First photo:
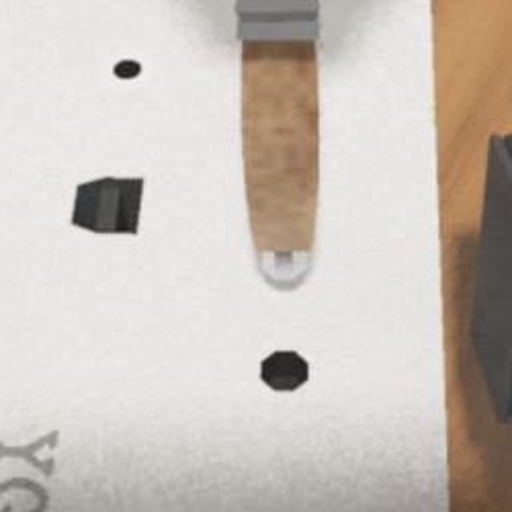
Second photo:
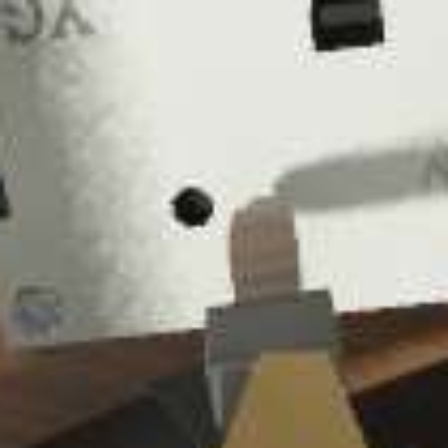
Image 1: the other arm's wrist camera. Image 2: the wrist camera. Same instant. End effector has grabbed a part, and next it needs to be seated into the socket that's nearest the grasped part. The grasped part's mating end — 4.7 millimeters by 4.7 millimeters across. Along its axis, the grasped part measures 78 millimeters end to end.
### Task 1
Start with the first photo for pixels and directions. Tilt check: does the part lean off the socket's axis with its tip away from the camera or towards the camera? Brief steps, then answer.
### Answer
If it were straight, the part would be seen about 37° from end-on
It's seen about 40° from end-on
Its rear end leans 40 - 37 = 3° away from the camera, so its tip points towards the camera
=> towards
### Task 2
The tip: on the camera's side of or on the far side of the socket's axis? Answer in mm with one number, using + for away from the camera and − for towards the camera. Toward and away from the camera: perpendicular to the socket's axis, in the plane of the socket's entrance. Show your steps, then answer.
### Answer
The first photo: tip at (284, 263), socket at (284, 370)
The second photo: tip at (263, 214), socket at (192, 207)
Let g be the gap along the axis, d the offset away from the first photo's camera, and s the offset to the right in the first photo
s ≈ 0.1 mm
In the first photo it looks 11.4 mm out along the axis: 0.54 g + 0.84 d = 11.4
In the second photo it looks 8.6 mm across the axis (right is positive): 0.92 d + 0.4 s = 8.6
Solving: g = 6.6 mm, d = 9.3 mm
=> 9.3
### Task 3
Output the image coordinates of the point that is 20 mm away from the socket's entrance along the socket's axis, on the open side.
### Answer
(283, 256)
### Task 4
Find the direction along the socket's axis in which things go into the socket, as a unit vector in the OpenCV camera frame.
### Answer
[0.03, 0.61, 0.79]
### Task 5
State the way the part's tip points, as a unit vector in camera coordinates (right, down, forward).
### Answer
[0.04, 0.66, 0.75]
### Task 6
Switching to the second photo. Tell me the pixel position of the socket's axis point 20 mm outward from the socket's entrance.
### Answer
(179, 265)
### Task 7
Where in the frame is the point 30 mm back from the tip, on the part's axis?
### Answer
(270, 305)
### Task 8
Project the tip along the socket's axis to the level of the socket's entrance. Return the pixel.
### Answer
(264, 196)
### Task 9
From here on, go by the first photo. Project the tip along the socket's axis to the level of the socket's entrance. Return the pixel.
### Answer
(285, 299)
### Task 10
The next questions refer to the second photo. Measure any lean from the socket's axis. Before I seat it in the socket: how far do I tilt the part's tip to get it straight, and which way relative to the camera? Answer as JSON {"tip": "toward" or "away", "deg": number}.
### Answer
{"tip": "toward", "deg": 2}
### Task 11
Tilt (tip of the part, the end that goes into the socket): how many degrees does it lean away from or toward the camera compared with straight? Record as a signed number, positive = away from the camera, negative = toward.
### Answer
2°
